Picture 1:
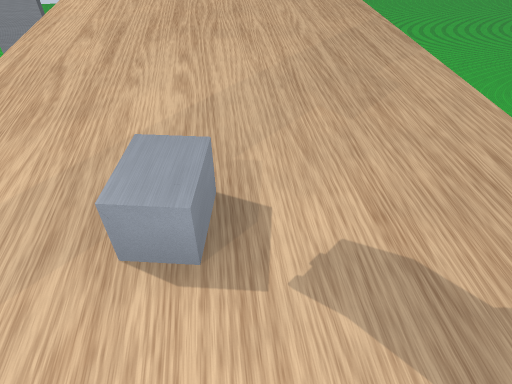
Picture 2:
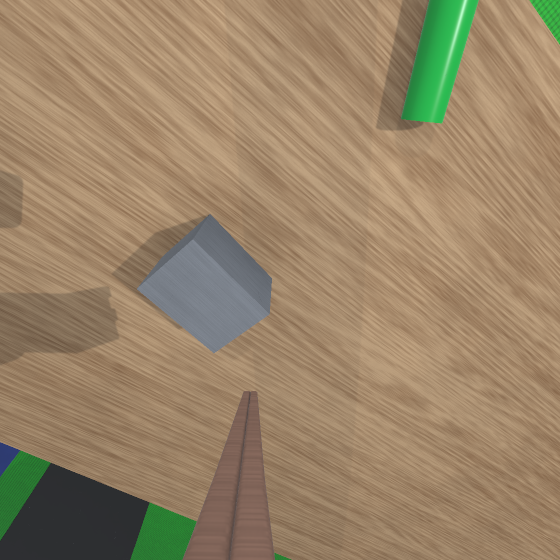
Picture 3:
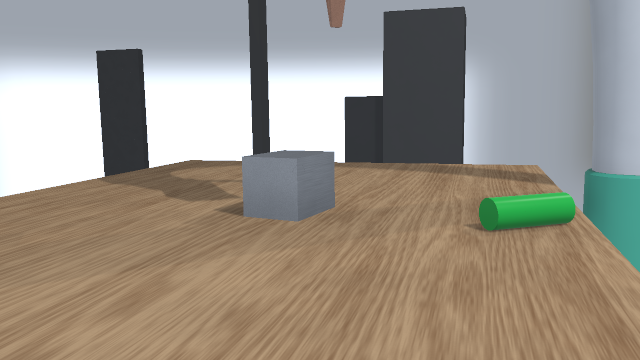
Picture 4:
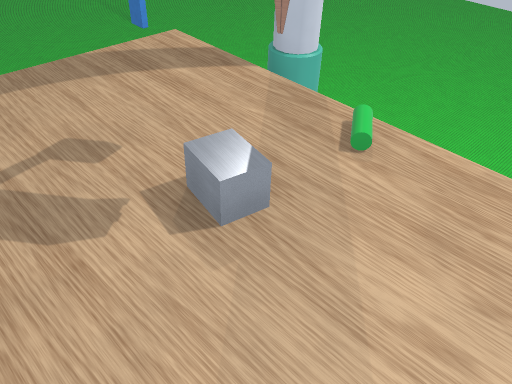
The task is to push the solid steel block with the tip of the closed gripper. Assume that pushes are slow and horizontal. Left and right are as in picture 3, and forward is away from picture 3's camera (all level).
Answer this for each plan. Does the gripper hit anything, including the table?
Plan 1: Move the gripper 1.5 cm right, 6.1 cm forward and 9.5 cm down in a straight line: No
